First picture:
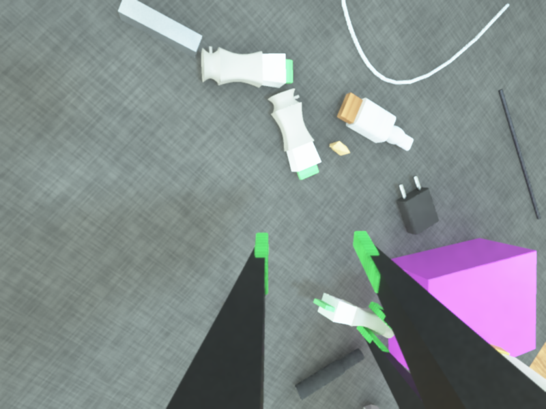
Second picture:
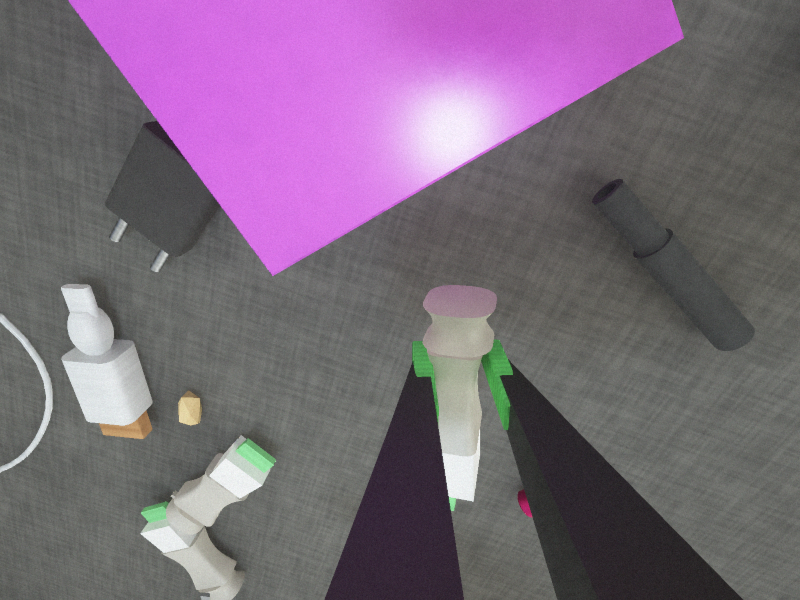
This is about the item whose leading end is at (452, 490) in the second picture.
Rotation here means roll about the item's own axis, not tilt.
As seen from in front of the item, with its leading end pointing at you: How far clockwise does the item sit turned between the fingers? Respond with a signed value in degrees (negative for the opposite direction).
-15
